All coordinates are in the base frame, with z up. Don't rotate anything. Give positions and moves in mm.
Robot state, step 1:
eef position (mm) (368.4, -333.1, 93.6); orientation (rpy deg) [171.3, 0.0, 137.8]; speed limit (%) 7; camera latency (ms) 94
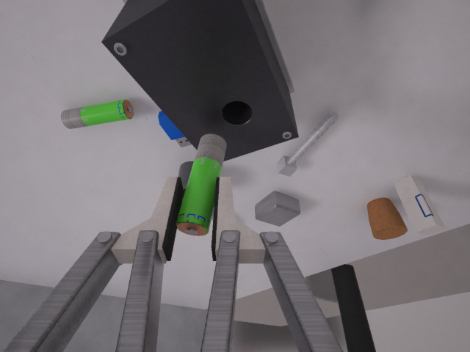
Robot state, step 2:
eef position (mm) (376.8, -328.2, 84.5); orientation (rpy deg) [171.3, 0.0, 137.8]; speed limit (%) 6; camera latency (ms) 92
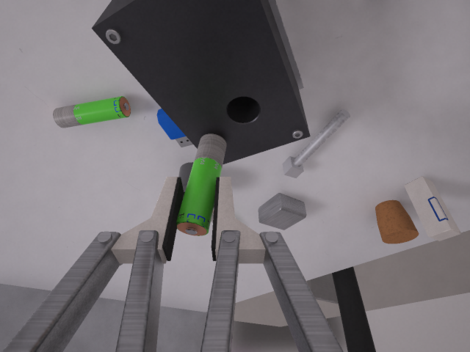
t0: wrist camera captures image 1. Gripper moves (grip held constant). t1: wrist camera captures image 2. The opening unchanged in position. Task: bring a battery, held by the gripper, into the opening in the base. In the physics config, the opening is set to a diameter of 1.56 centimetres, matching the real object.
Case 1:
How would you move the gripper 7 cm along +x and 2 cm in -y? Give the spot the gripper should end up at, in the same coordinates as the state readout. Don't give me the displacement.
(446.8, -348.2, 84.5)
